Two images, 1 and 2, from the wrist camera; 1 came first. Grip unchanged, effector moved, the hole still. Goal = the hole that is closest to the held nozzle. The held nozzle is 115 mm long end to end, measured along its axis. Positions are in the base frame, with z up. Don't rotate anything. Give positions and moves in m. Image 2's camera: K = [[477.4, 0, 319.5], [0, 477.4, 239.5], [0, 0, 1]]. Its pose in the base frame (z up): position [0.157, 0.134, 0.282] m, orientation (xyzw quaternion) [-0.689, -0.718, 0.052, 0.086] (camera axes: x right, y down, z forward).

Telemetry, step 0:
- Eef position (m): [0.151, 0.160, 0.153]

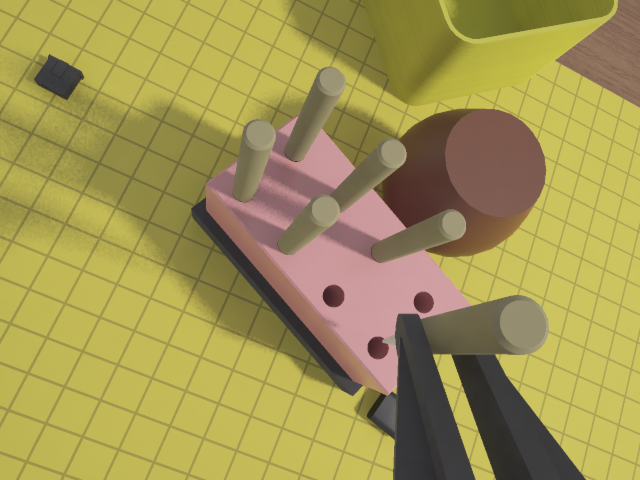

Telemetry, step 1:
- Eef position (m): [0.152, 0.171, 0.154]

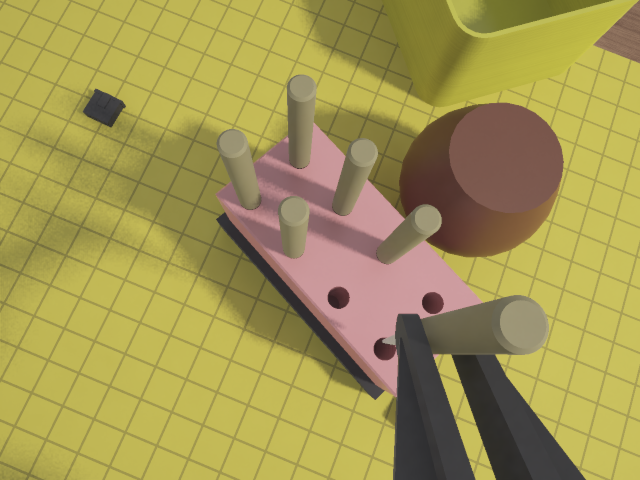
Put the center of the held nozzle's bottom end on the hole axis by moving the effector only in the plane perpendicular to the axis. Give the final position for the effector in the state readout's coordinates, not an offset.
[0.155, 0.174, 0.154]

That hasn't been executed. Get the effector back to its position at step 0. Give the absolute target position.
[0.151, 0.160, 0.153]

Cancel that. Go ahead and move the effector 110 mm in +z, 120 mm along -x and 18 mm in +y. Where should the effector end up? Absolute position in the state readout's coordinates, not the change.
[0.032, 0.189, 0.264]
